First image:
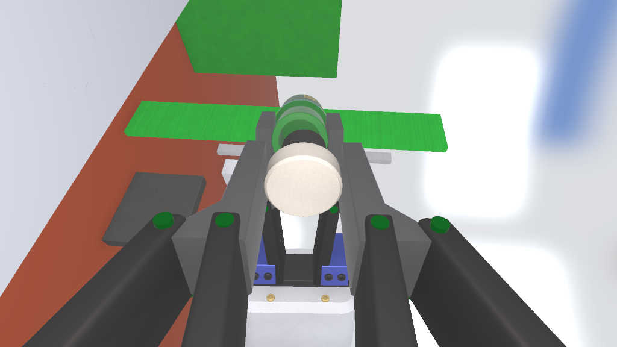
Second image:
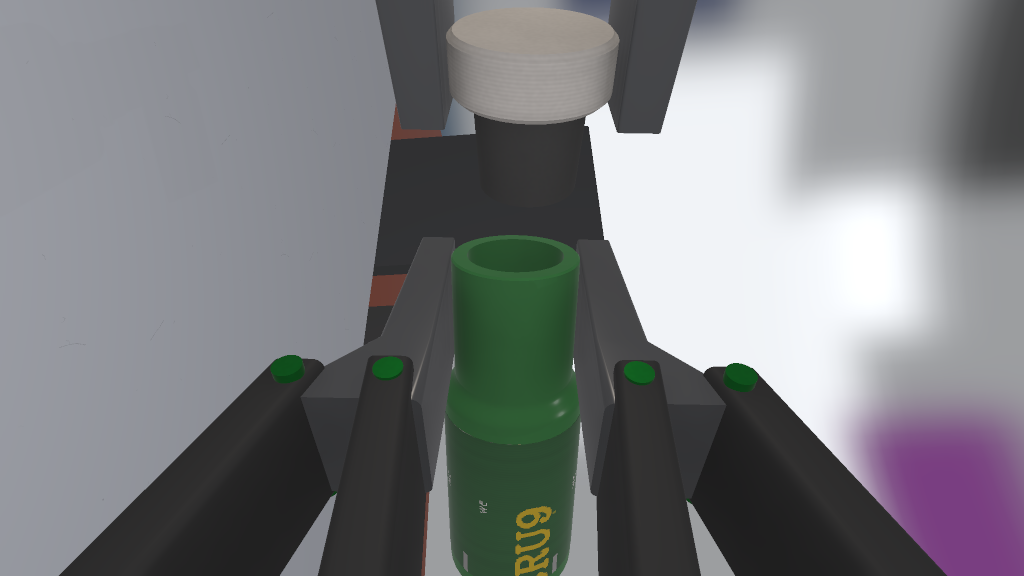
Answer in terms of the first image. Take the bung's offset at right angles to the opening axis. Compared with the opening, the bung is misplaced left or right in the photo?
Right

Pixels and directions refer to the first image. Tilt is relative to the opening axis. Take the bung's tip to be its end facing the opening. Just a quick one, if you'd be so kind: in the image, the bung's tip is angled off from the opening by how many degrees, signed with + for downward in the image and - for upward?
-18°

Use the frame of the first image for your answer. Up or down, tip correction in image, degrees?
Down 18°

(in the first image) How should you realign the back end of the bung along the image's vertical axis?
Tilt it up
